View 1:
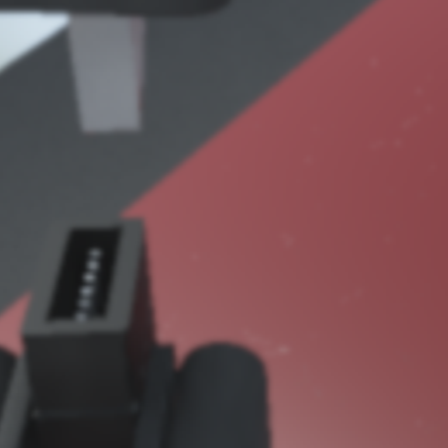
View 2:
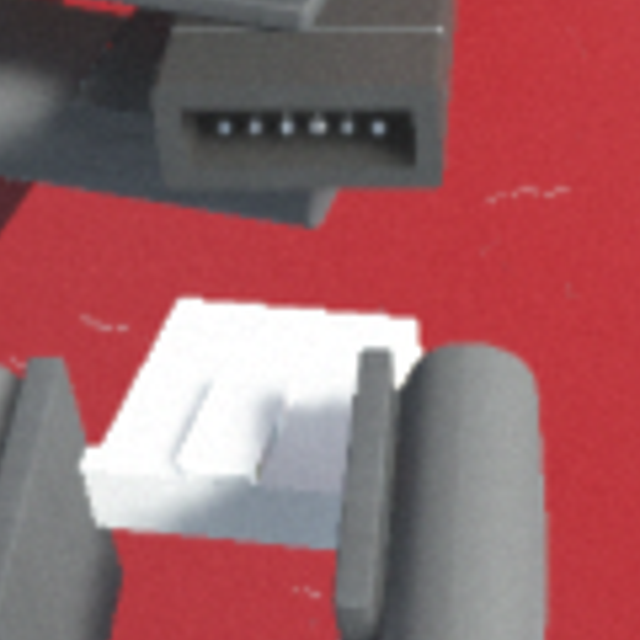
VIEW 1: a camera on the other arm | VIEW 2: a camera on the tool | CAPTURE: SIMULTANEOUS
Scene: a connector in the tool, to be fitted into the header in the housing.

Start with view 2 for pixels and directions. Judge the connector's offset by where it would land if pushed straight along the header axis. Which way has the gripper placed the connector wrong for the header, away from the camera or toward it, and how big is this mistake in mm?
Away from the camera, 4.3 mm.

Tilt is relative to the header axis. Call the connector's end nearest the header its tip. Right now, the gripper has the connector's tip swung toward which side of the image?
Right

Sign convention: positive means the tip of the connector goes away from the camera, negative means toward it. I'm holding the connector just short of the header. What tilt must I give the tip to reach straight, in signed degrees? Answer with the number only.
3

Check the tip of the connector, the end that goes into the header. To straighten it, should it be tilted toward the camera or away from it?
Away from it

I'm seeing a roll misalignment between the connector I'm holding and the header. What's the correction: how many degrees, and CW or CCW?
2° CW

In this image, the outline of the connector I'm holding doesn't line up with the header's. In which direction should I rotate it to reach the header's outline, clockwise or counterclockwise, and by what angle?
Clockwise, 2°.

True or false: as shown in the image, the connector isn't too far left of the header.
True

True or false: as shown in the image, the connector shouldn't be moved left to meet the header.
False
